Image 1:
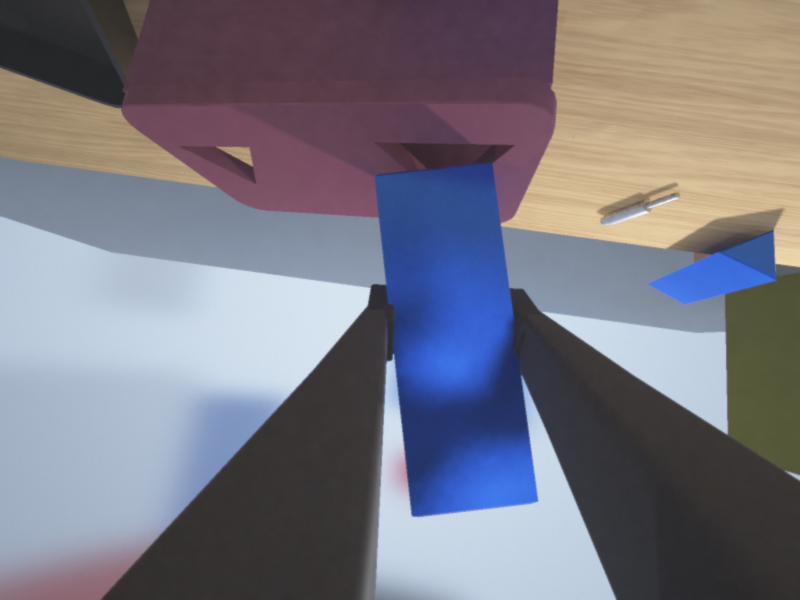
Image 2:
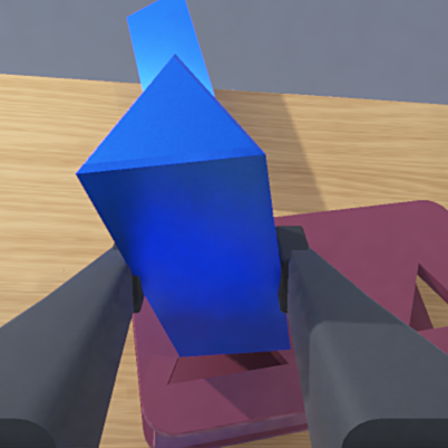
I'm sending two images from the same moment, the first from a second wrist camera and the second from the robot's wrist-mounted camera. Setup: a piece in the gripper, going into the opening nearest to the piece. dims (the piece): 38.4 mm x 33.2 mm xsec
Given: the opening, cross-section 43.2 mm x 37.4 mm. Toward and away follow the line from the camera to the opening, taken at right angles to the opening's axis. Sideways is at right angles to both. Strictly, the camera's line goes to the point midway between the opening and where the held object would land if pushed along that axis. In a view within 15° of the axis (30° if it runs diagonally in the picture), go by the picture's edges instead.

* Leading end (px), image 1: [429, 181]
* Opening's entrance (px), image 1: [442, 167]
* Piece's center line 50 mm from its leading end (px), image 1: [446, 320]
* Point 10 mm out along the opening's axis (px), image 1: [439, 194]
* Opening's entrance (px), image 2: [222, 338]
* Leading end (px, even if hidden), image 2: [234, 323]
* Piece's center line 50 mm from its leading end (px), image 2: [212, 255]
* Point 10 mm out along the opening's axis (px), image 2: [225, 329]
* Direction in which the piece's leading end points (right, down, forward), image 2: [0.14, 0.62, 0.77]
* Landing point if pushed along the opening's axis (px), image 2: [233, 326]
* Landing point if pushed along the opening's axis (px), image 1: [430, 172]
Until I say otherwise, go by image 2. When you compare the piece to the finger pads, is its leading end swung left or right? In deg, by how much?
Right, 8.0°
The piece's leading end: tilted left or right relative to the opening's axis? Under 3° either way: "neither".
Right
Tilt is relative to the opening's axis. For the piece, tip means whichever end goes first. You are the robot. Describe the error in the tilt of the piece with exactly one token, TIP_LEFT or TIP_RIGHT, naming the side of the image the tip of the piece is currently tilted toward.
TIP_RIGHT
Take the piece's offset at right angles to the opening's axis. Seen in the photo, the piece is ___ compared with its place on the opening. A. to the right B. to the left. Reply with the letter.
A
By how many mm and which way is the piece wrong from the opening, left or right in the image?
2 mm right
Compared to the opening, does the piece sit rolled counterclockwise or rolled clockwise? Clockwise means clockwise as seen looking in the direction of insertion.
Clockwise
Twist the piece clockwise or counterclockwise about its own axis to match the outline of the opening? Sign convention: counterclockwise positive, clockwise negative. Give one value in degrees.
9.5
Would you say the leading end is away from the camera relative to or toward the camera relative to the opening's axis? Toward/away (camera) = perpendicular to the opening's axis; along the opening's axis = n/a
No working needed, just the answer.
Away
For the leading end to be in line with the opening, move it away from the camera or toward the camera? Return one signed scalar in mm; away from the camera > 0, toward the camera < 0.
-5
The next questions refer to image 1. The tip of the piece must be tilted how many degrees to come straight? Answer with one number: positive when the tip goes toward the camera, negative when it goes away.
-5.5°
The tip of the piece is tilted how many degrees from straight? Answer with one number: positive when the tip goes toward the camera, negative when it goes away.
+5.5°
